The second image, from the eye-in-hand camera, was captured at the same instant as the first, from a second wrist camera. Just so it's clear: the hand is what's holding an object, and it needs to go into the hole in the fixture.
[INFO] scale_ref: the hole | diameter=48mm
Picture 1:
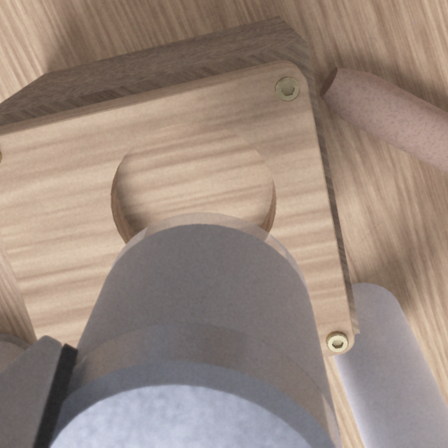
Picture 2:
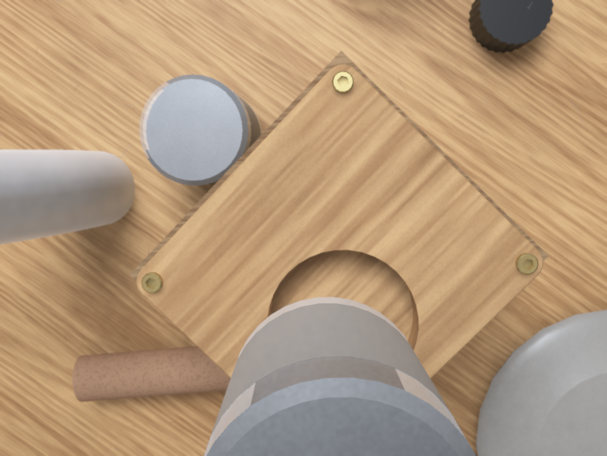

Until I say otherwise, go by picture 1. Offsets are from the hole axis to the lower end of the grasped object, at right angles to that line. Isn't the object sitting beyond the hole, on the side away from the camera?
Yes
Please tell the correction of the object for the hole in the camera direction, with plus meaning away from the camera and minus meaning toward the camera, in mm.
-2 mm
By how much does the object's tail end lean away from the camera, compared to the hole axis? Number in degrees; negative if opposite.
-1
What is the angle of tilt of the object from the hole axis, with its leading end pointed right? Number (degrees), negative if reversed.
2
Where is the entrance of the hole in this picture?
(192, 203)
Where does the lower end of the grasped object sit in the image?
(205, 303)
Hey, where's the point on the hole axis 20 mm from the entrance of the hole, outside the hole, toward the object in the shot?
(189, 231)
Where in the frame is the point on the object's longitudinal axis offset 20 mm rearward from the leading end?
(200, 357)
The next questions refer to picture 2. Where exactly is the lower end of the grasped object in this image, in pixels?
(326, 386)
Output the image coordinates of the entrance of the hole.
(342, 324)
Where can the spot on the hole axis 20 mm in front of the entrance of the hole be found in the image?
(344, 343)
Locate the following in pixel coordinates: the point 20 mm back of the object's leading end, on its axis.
(330, 423)
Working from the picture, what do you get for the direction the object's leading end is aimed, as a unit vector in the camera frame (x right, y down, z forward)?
[0.00, -0.10, 1.00]
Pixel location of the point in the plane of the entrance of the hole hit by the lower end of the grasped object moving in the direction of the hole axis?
(326, 326)
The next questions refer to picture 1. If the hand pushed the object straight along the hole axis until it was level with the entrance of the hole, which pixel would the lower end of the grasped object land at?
(208, 210)
